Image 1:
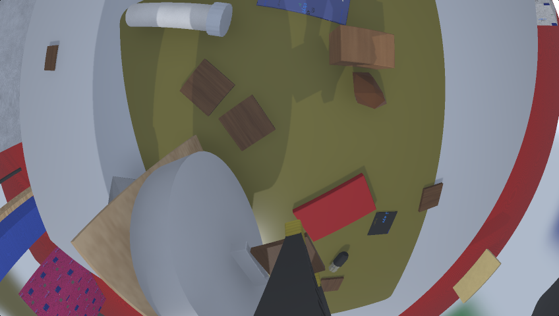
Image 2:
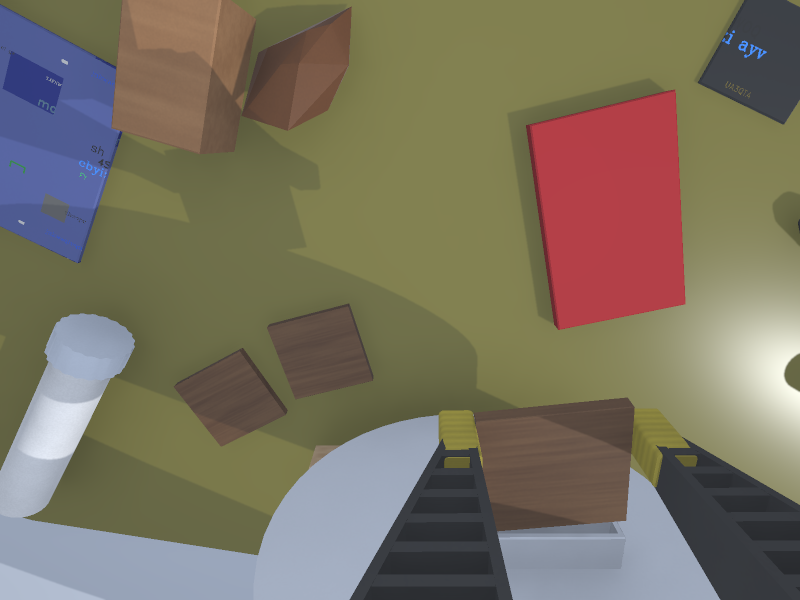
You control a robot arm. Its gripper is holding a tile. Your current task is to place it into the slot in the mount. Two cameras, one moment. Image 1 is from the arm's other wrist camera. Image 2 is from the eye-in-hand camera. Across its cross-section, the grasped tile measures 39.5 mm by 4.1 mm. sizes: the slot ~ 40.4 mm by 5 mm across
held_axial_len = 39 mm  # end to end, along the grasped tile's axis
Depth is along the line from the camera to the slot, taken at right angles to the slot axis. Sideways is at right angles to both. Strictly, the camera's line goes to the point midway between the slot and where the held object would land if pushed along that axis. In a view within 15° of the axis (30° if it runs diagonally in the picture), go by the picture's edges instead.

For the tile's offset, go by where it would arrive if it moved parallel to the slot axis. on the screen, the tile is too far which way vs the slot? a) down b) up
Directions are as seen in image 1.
a
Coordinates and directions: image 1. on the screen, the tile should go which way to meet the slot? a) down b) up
b
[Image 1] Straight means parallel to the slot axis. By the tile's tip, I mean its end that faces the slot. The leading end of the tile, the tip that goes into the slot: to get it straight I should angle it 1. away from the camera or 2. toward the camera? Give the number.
2
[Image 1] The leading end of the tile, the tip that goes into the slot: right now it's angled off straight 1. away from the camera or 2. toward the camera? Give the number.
1
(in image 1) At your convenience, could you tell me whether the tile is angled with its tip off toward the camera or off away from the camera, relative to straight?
Away
